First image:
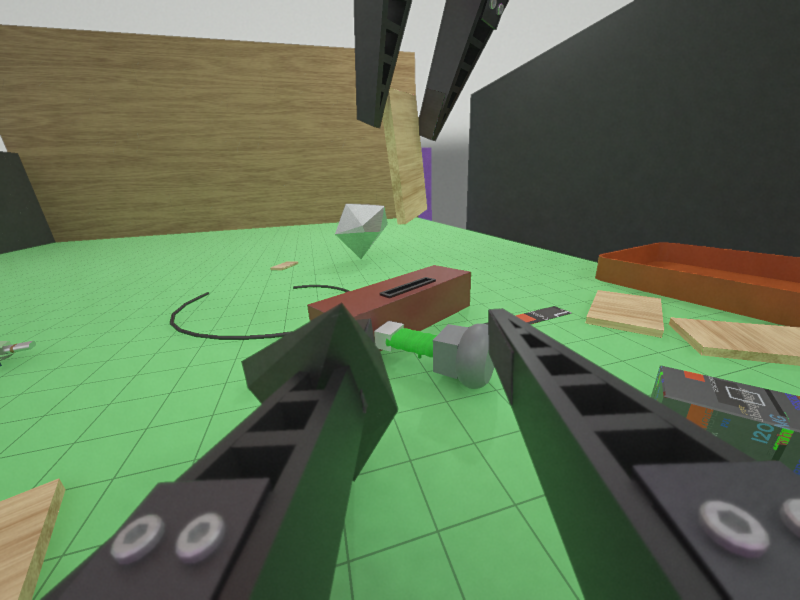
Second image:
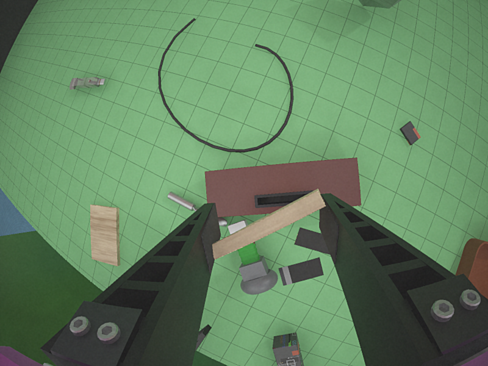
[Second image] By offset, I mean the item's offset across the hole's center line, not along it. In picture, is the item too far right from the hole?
Yes
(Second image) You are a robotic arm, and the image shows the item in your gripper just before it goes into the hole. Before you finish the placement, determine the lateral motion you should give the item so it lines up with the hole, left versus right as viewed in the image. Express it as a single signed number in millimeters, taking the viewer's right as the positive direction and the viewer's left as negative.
-3 mm
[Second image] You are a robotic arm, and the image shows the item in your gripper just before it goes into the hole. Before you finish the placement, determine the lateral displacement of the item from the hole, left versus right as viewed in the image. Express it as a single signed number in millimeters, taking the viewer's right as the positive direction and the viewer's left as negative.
+3 mm
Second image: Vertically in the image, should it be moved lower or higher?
Higher
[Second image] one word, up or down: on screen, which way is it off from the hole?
down
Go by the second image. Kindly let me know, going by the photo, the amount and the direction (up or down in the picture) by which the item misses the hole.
Down, 4 mm
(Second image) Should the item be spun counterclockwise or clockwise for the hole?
Clockwise
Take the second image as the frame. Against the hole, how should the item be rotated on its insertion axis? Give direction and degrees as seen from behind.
Clockwise 23°
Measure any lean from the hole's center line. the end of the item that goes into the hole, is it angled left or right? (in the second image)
right
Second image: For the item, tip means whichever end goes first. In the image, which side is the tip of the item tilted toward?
Right
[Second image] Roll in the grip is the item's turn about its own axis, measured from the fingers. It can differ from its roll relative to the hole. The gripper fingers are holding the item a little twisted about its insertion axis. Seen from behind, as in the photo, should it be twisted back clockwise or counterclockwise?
Clockwise
